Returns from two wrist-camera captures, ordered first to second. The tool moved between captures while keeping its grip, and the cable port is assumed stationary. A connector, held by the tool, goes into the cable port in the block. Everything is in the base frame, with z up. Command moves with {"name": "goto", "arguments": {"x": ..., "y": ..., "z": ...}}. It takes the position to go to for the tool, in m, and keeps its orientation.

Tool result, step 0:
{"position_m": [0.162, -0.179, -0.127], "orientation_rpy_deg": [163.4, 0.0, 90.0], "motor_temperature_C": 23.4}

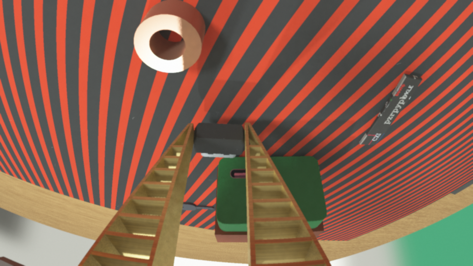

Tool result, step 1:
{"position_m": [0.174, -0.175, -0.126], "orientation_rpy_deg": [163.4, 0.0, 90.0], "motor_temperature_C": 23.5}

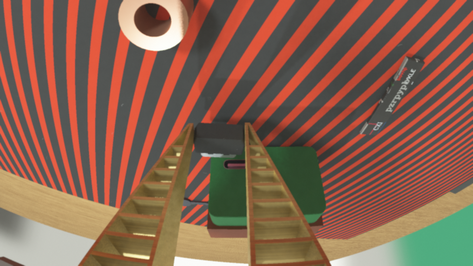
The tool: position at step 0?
[0.162, -0.179, -0.127]
